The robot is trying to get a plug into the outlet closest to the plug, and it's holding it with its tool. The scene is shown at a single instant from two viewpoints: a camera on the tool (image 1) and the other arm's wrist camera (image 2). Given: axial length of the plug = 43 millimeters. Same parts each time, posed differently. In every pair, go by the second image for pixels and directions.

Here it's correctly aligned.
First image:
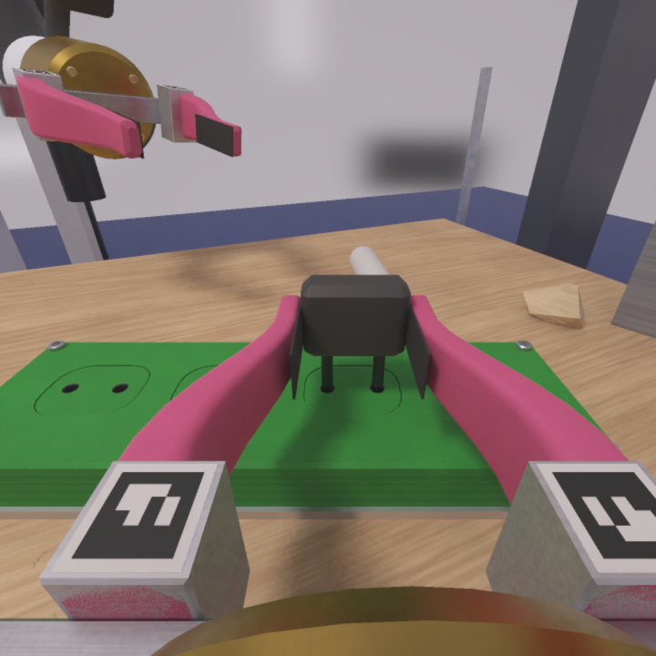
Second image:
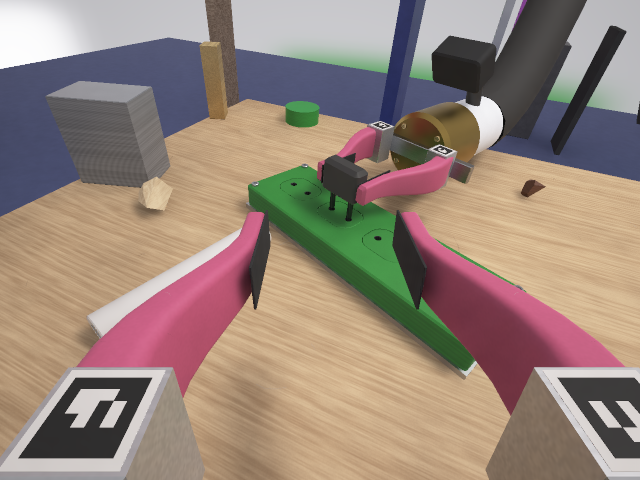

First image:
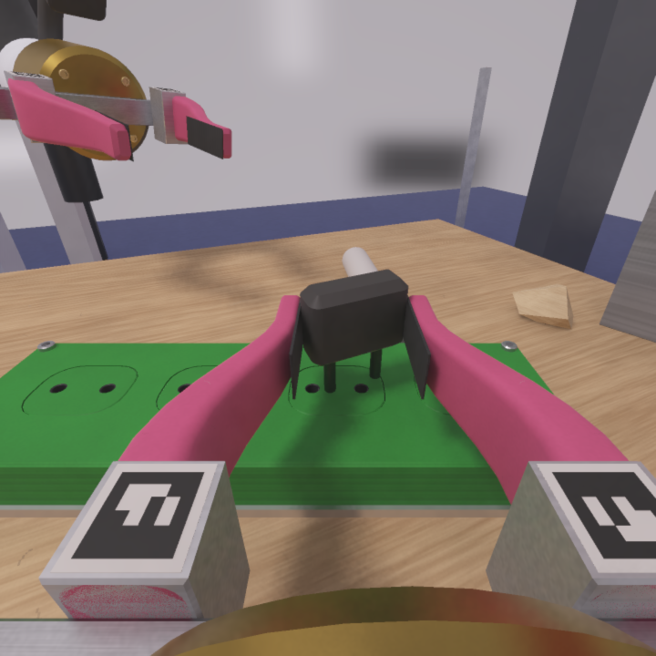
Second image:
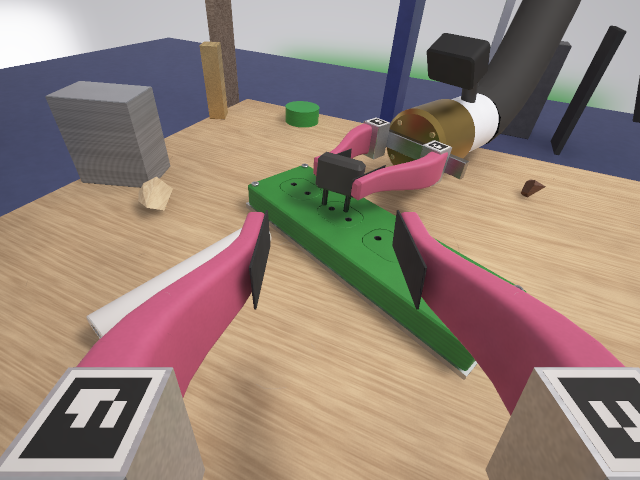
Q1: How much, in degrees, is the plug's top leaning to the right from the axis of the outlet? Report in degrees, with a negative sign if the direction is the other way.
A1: 2
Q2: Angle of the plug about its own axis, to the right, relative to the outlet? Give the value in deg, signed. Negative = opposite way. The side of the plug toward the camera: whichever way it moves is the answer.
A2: 24
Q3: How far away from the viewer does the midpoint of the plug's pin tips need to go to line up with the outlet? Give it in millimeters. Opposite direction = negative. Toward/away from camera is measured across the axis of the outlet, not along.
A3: -4
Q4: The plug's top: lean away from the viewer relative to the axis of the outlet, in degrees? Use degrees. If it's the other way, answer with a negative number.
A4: 2
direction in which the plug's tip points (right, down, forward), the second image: [-0.10, 0.79, 0.61]
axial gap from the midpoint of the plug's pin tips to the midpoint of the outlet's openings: 3 mm

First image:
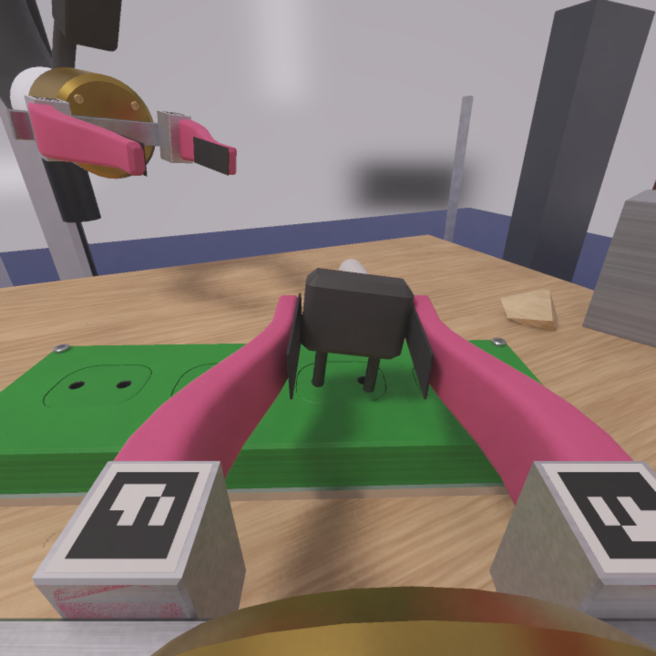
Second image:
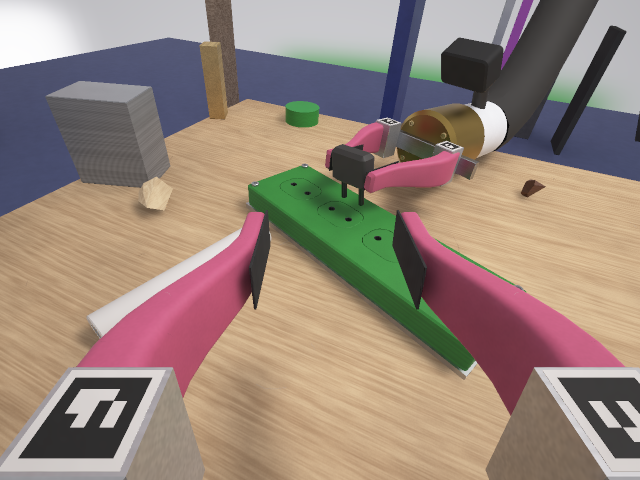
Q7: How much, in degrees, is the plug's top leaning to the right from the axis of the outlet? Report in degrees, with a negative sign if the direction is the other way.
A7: -7
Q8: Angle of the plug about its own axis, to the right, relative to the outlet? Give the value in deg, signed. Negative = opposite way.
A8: -2
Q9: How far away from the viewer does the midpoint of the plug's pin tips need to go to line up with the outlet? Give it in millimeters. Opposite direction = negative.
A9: -11
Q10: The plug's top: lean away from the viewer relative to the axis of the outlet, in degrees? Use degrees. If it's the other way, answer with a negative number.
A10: 3
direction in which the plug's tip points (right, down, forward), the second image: [0.06, 0.81, 0.58]
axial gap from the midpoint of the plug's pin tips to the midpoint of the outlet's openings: 7 mm

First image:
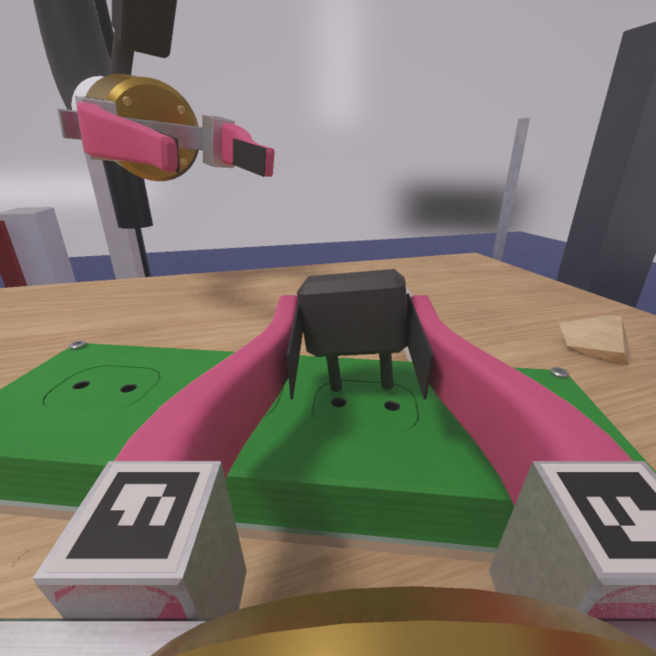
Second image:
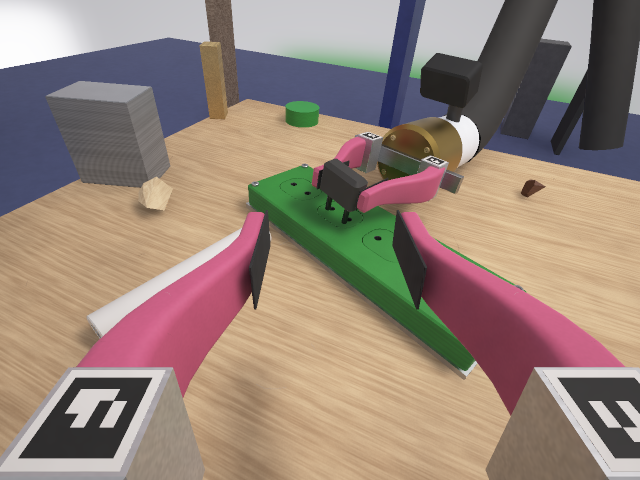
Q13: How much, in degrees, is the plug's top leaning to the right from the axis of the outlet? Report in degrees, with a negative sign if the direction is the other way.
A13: 5
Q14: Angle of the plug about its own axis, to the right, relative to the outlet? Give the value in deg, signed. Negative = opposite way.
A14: -1
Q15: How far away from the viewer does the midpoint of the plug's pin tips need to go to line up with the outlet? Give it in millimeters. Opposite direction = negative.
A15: 6
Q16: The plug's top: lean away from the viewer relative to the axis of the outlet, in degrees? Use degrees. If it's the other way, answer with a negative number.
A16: -5
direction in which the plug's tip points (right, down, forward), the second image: [-0.13, 0.70, 0.70]
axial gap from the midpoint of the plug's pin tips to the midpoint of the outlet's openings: 2 mm

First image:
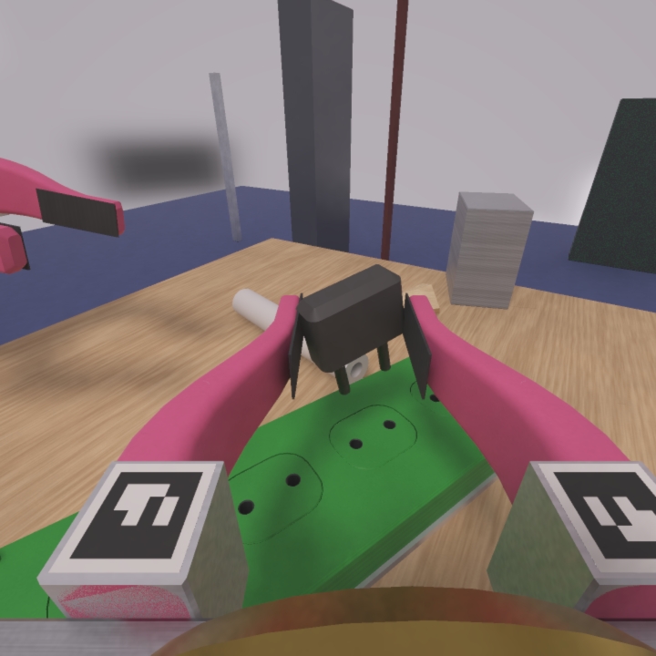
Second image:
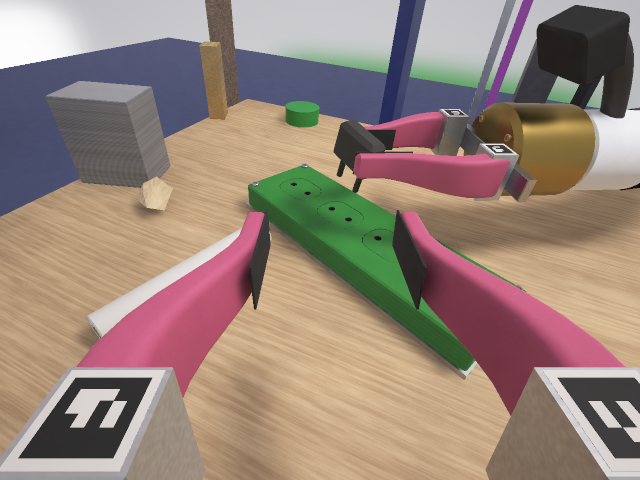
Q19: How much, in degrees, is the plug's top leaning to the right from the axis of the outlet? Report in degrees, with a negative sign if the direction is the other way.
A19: 9
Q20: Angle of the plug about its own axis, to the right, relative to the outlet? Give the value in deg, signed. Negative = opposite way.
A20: -6
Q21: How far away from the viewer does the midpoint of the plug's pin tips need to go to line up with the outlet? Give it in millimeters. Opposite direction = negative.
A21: 4
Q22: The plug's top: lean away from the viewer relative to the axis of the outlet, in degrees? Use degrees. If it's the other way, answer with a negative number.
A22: -9
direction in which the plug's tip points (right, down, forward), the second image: [-0.19, 0.64, 0.74]
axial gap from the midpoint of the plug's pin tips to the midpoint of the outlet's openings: 31 mm
